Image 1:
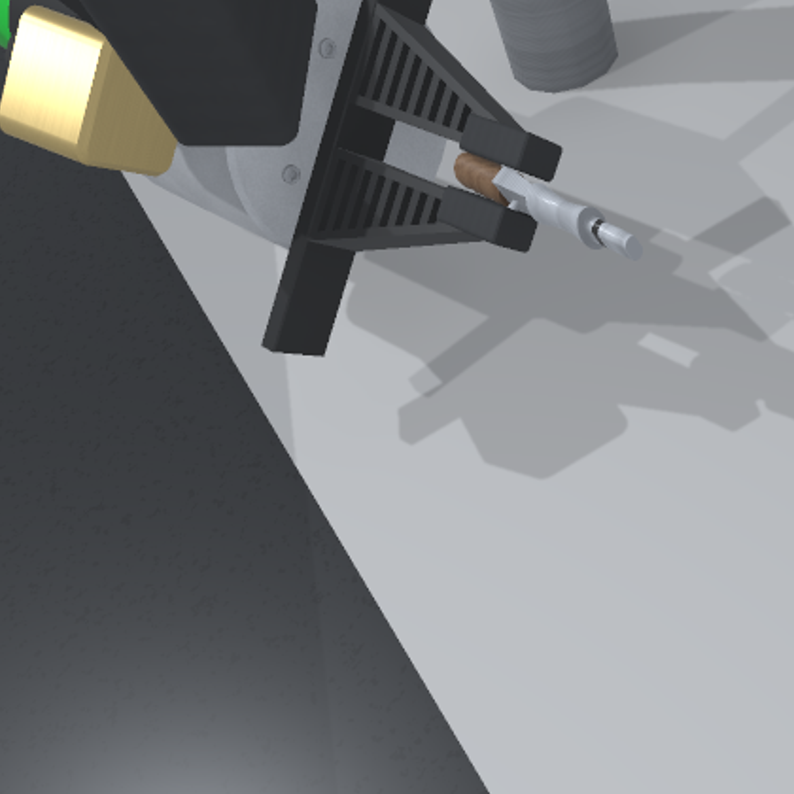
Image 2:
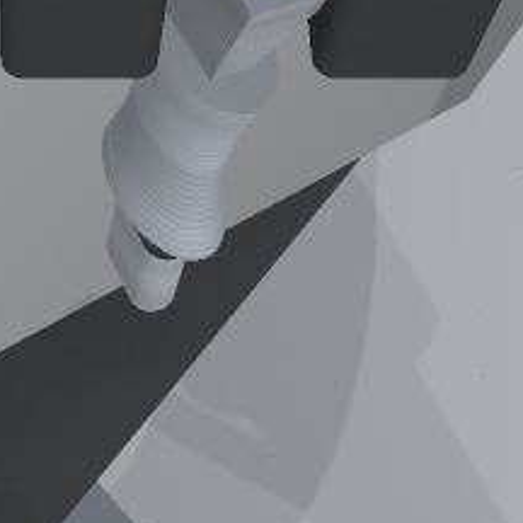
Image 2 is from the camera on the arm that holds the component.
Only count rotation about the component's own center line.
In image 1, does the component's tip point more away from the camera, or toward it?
toward

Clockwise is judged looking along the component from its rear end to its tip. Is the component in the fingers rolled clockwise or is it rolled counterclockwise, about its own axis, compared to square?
counterclockwise

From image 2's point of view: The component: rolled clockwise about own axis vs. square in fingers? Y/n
no

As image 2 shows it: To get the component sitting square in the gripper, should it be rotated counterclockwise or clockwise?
clockwise
